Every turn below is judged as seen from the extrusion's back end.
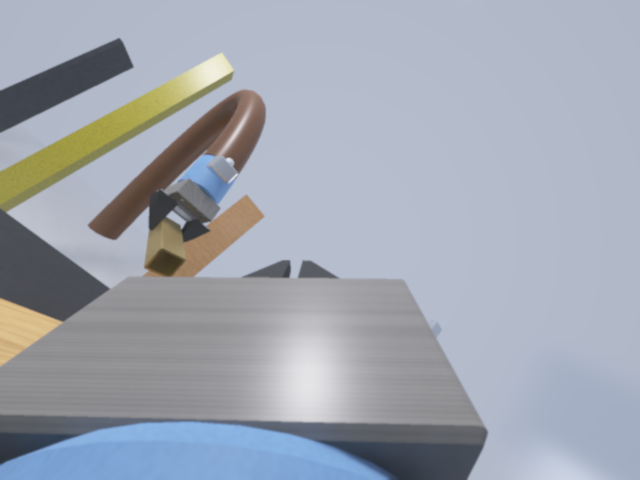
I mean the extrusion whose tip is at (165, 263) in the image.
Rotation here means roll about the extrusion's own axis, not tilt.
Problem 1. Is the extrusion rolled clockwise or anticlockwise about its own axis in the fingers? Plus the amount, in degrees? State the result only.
clockwise, 8°
